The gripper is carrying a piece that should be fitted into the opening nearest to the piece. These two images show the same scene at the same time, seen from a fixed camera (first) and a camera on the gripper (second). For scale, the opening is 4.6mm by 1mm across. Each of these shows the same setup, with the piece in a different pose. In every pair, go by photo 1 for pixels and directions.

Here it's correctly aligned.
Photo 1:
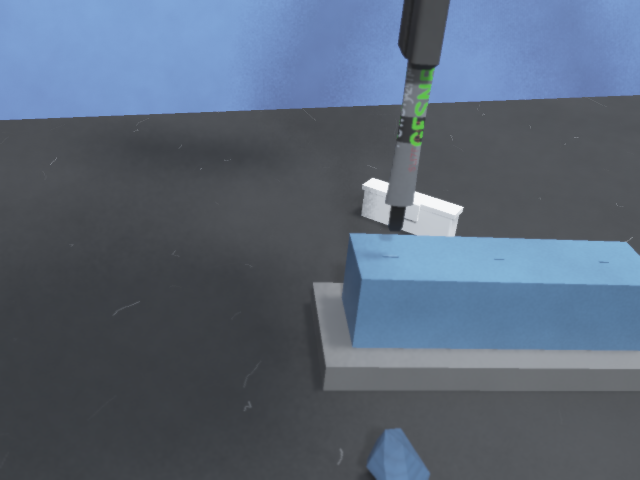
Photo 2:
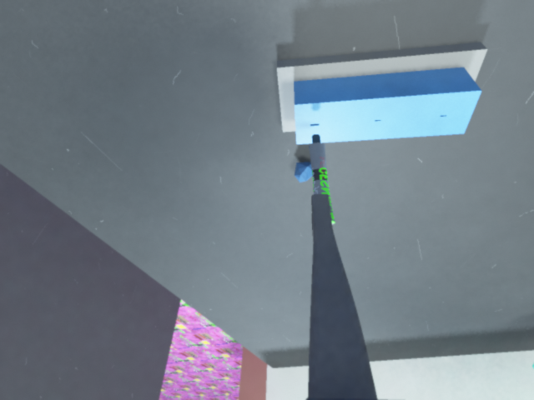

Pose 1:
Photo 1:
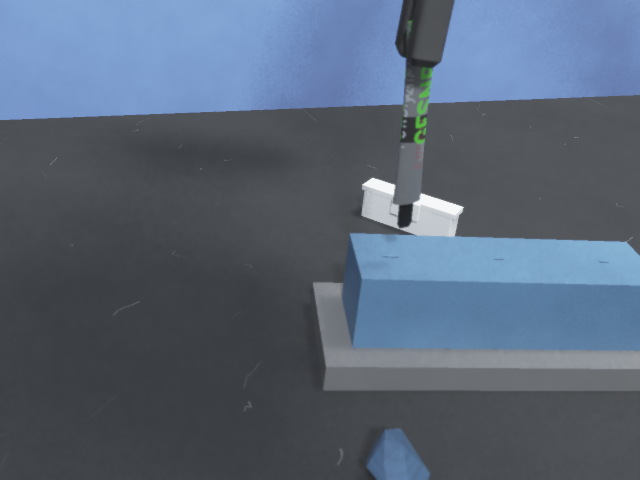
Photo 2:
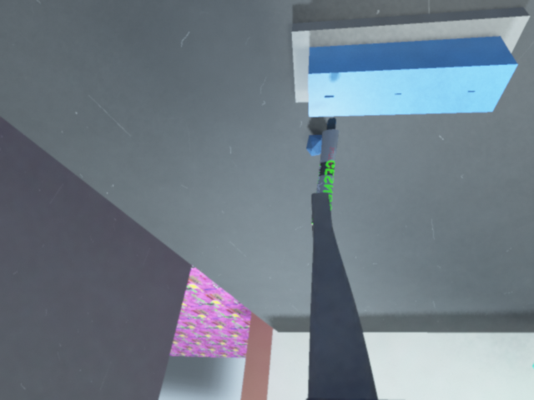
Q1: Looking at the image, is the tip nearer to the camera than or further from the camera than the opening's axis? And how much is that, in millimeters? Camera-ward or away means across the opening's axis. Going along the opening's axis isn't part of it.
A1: 3.3 mm nearer

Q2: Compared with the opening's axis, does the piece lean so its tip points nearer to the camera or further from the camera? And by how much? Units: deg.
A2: 8 degrees further

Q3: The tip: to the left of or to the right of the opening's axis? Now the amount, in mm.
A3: 2.4 mm right
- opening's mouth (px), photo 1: x=390, y=256
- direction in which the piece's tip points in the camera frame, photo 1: [-0.01, 0.80, 0.59]

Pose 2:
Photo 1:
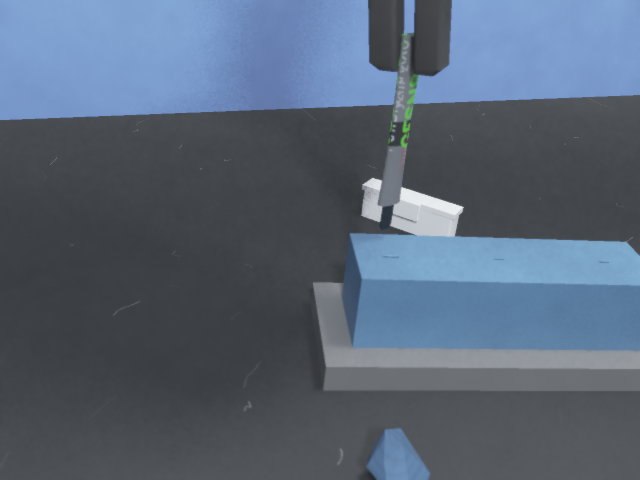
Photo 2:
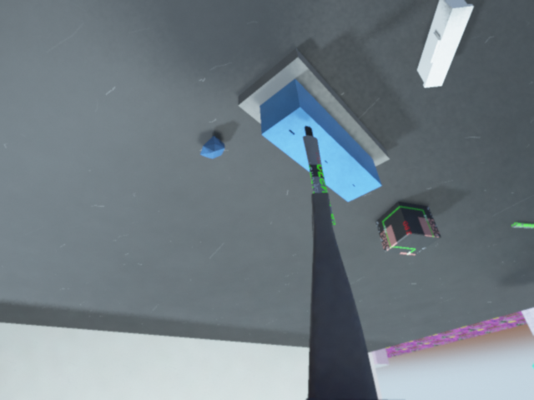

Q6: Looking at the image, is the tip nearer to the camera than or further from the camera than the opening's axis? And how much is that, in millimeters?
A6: 9.6 mm further

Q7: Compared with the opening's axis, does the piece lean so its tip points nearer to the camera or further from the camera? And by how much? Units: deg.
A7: 0 degrees

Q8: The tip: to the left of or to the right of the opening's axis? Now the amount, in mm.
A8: 2.9 mm left
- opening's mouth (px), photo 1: x=390, y=256
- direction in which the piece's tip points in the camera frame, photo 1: [-0.09, 0.87, 0.49]

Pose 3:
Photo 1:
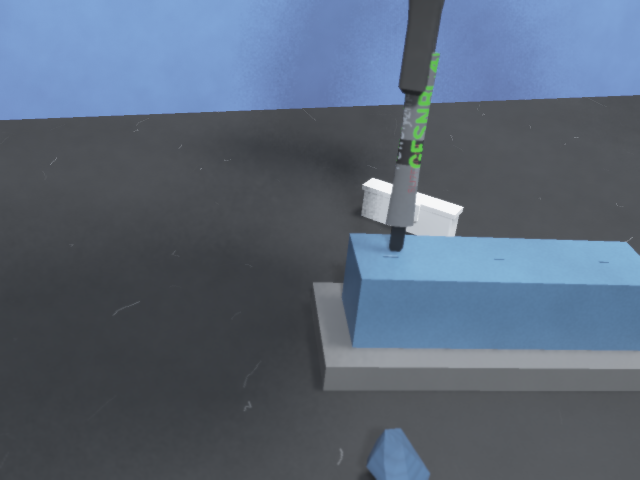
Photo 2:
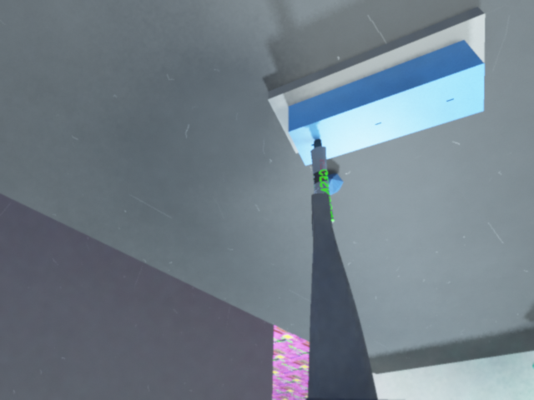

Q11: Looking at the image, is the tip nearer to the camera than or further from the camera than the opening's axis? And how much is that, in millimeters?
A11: 3.1 mm further

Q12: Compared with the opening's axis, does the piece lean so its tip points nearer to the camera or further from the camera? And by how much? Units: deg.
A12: 4 degrees nearer

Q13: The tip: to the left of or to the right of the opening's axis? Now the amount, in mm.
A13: 1.1 mm right
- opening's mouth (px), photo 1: x=390, y=256
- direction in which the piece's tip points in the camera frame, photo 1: [-0.09, 0.90, 0.43]

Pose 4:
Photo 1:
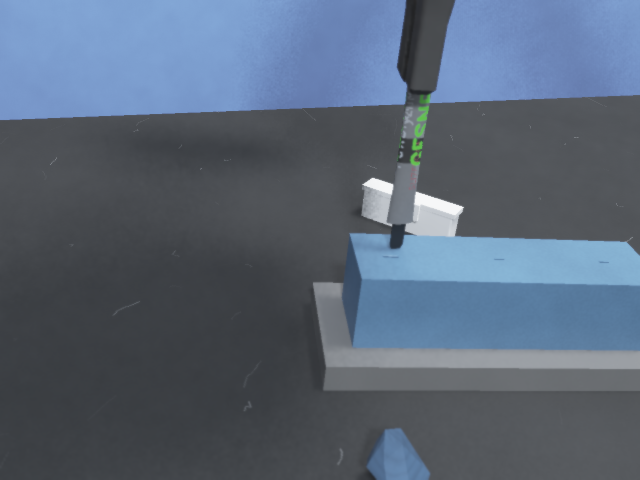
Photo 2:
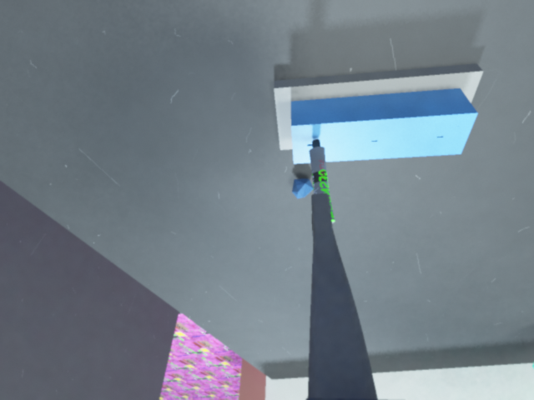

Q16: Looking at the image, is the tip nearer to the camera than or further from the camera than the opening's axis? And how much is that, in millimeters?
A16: 4.3 mm further

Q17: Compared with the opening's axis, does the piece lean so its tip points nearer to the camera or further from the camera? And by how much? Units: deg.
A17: 2 degrees nearer

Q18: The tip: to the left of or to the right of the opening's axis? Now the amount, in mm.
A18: 1.0 mm right
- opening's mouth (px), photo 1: x=390, y=256
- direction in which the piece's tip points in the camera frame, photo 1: [-0.08, 0.89, 0.45]
